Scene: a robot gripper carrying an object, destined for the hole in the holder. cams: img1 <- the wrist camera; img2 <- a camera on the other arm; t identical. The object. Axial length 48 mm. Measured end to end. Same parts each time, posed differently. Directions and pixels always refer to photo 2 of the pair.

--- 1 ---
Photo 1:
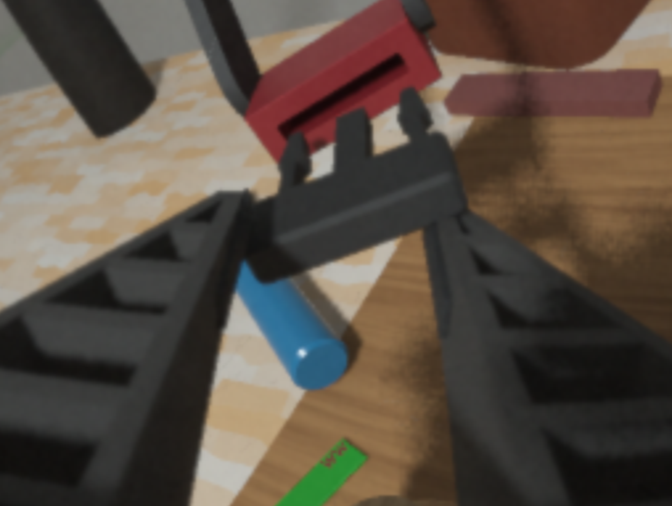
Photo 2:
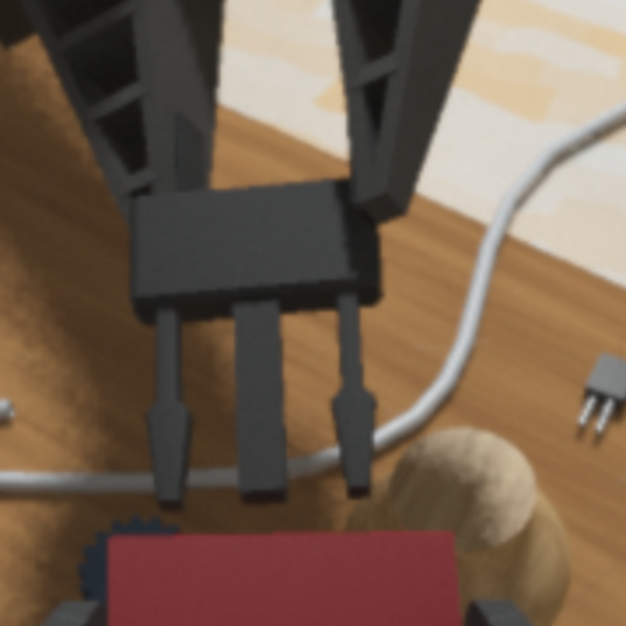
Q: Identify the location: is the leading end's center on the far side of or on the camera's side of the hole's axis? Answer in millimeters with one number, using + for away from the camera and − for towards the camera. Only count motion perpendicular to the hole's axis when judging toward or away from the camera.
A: 2.7

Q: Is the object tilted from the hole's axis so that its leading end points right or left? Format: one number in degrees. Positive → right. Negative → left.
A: -0.4

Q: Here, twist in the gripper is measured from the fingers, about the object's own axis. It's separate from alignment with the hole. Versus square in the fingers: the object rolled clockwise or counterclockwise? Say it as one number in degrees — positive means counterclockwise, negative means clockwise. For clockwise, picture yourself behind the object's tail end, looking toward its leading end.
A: 26.2

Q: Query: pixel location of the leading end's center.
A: [264, 499]

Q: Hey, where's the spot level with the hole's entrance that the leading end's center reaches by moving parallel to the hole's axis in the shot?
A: [266, 561]

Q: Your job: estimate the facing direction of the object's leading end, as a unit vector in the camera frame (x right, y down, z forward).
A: [0.03, 0.96, -0.28]

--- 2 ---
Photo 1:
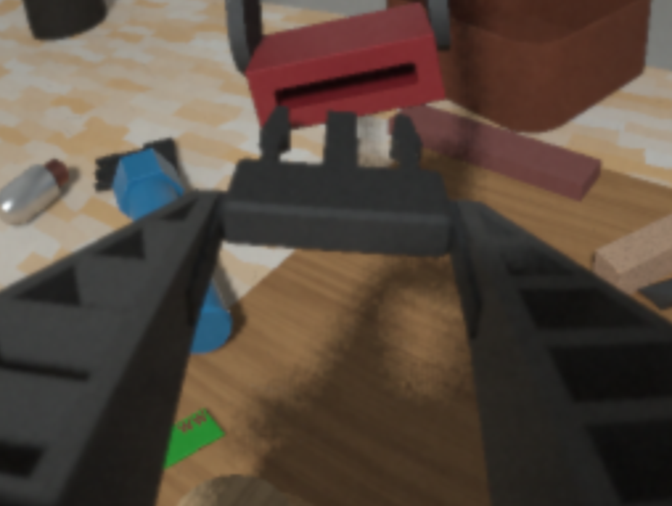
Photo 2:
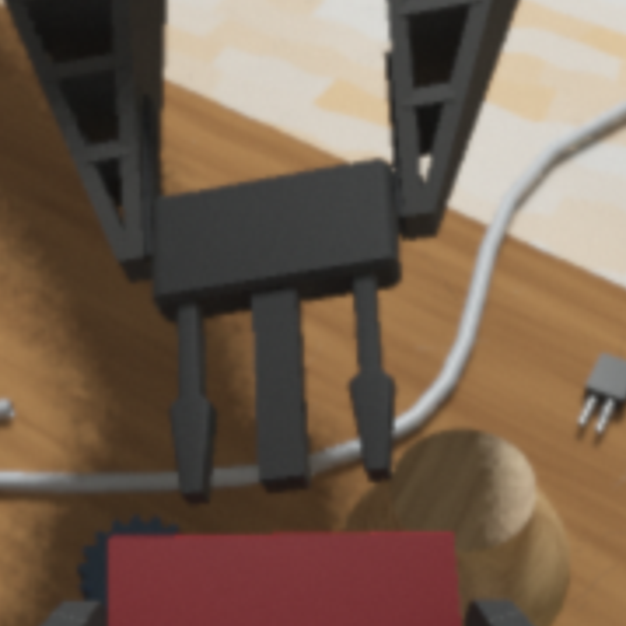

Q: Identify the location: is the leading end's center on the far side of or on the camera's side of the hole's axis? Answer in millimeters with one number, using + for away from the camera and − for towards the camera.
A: 3.8

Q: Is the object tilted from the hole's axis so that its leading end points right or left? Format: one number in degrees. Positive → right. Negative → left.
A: 0.0

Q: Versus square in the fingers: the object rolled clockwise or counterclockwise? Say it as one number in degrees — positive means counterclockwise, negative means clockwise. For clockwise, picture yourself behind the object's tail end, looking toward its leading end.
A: -1.5

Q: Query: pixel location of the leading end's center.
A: [285, 486]

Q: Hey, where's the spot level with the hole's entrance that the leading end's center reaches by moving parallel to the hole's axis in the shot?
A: [288, 562]

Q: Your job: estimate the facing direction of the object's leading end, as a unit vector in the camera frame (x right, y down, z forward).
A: [0.04, 0.96, -0.28]

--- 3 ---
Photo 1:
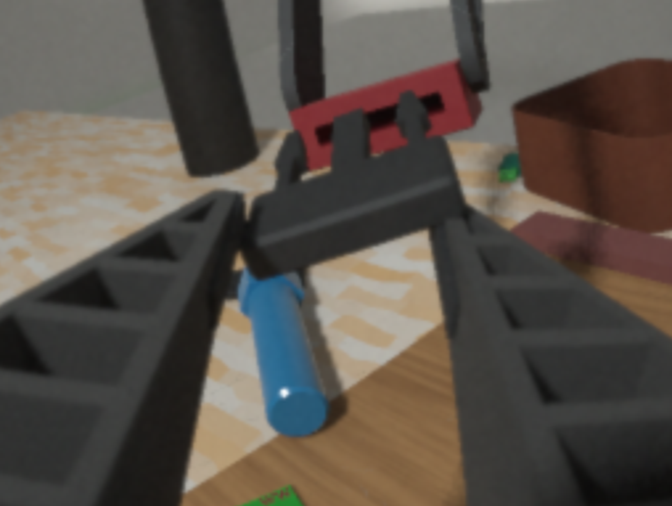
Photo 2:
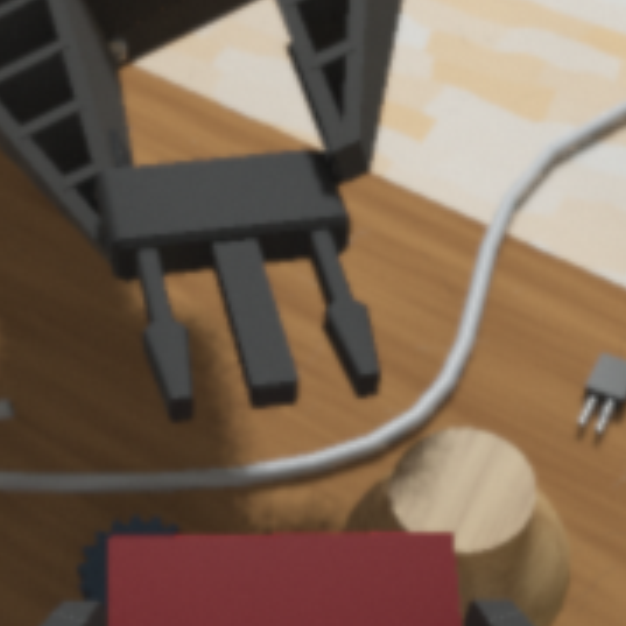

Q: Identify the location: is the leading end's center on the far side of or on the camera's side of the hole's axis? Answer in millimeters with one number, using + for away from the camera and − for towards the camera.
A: -3.0

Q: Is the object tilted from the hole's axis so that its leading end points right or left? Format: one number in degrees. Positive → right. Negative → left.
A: 10.3

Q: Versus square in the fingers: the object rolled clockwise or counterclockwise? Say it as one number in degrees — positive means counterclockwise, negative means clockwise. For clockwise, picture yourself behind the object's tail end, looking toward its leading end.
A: 23.1

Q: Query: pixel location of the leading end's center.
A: [276, 397]

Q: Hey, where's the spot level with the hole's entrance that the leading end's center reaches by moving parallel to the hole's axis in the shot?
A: [282, 546]

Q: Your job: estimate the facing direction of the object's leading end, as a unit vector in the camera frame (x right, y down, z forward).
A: [0.21, 0.82, -0.53]

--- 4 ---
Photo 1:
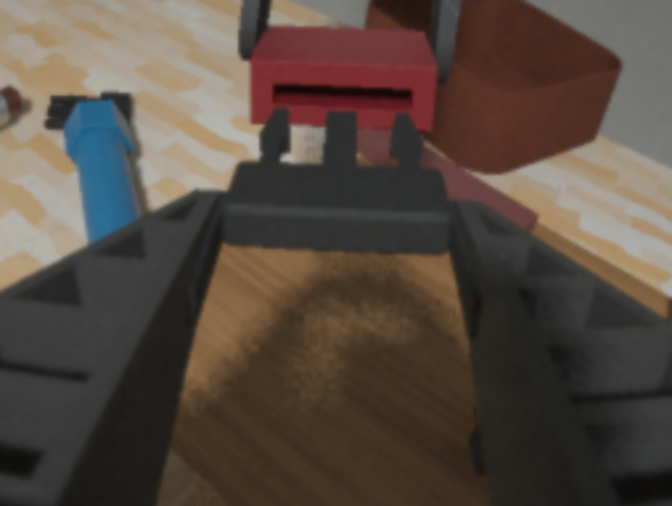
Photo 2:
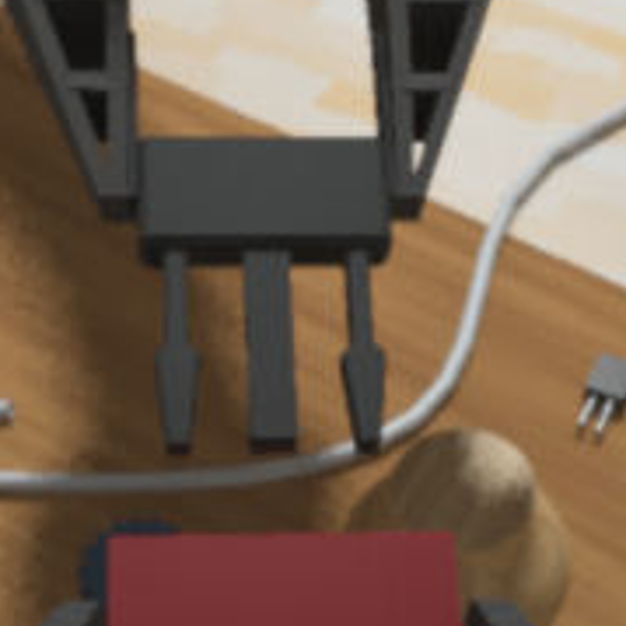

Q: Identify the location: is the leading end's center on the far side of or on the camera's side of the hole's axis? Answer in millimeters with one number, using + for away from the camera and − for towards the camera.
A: 0.0

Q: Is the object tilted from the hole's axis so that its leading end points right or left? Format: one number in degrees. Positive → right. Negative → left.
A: 0.0

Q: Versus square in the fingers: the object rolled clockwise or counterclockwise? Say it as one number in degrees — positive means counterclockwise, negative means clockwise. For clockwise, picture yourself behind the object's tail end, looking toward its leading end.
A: 0.0

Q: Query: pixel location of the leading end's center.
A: [274, 448]

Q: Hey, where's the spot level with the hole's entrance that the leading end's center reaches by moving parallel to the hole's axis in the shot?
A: [278, 554]

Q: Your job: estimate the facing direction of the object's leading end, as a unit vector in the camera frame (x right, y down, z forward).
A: [0.04, 0.96, -0.28]

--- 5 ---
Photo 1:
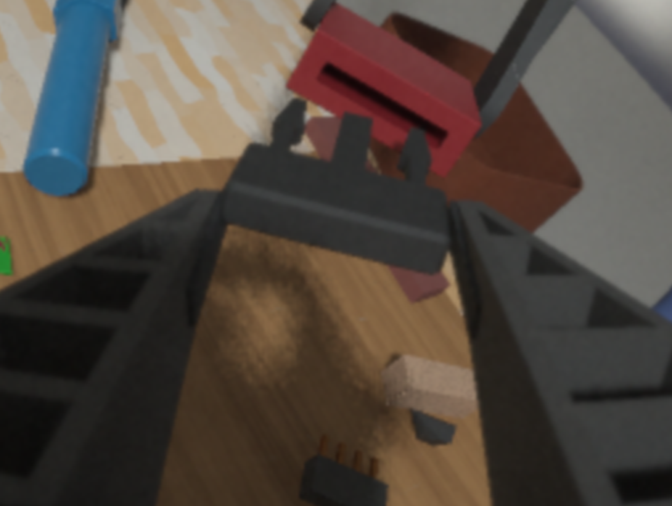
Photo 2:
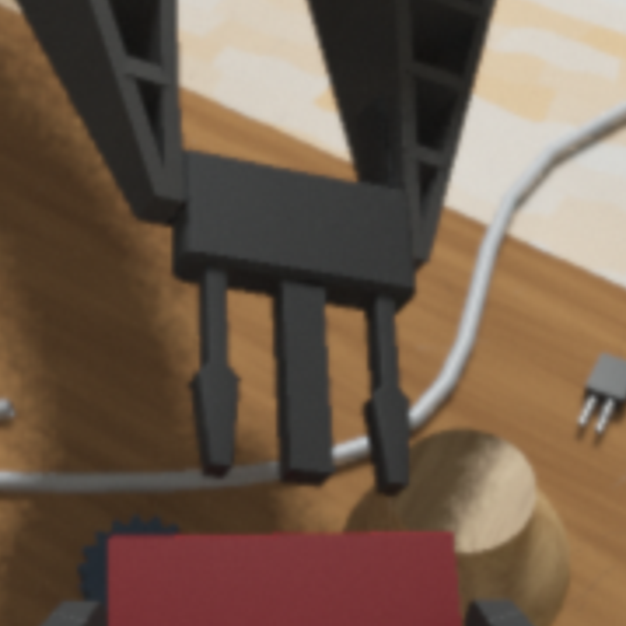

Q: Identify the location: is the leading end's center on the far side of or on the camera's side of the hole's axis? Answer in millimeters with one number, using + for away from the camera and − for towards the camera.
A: 3.2

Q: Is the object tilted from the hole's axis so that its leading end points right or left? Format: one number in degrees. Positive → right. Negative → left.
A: 0.0

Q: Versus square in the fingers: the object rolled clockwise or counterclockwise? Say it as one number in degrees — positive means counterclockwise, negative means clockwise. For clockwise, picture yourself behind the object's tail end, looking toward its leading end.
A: -11.0

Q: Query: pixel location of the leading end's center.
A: [307, 480]

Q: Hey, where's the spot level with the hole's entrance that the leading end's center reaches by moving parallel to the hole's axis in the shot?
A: [311, 560]

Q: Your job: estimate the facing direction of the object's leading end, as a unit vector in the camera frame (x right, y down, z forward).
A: [0.04, 0.96, -0.28]

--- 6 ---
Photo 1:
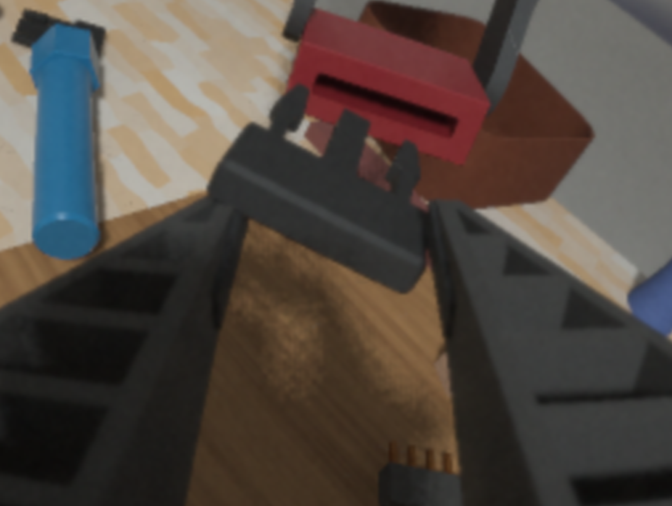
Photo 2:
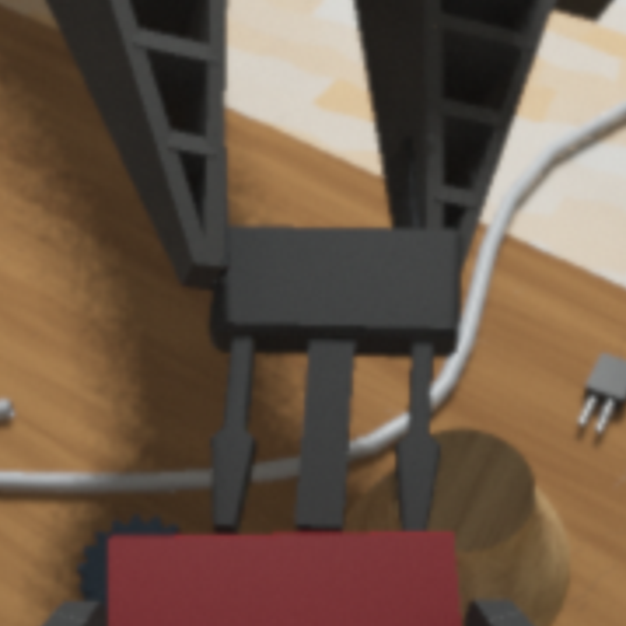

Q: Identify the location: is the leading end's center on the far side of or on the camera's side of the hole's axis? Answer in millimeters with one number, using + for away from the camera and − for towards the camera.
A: 5.1

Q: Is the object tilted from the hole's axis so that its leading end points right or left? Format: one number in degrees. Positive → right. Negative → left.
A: -6.7

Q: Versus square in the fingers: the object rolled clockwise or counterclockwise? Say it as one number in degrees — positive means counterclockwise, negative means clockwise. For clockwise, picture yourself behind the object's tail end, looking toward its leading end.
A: -24.2

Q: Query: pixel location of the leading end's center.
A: [318, 535]

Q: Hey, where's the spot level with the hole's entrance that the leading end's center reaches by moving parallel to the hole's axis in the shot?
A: [320, 564]

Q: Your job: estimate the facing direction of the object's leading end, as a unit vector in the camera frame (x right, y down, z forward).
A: [-0.08, 0.95, -0.31]
